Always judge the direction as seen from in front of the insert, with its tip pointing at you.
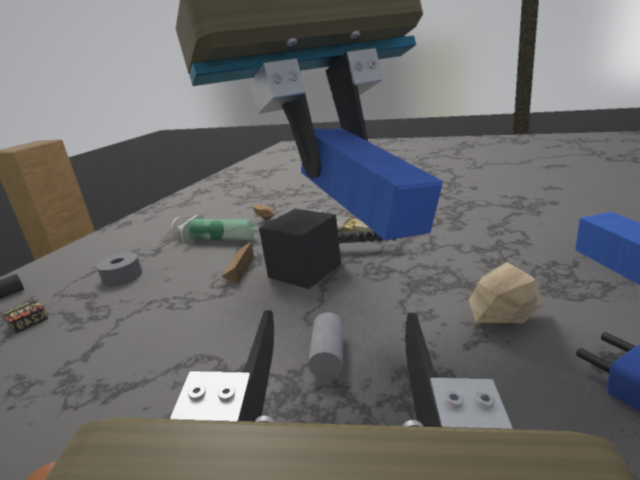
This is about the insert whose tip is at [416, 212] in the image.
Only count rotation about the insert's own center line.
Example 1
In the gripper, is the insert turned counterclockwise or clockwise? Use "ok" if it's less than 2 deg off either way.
Clockwise
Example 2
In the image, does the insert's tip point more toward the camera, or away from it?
Toward
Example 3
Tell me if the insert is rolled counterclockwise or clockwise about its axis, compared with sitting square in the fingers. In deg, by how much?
Clockwise, 9 deg
